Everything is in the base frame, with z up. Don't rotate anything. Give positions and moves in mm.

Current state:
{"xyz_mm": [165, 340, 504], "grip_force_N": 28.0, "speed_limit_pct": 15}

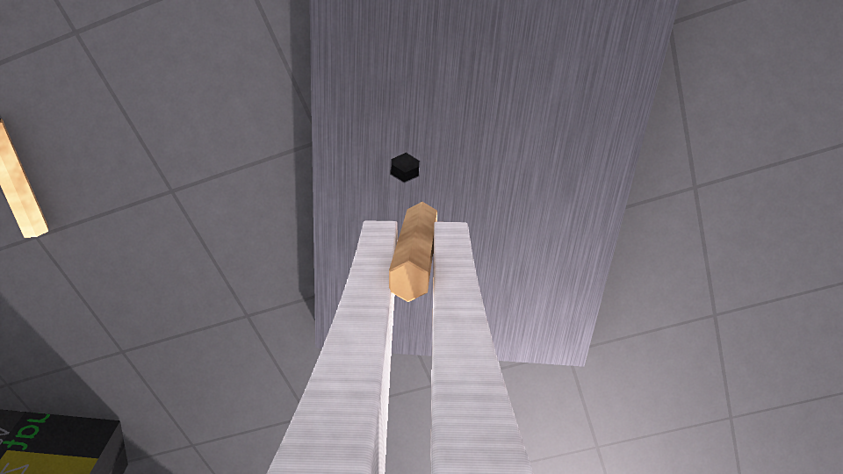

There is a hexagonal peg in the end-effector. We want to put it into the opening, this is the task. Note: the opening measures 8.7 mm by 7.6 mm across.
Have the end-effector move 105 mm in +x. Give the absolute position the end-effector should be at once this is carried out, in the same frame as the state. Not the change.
[270, 340, 504]
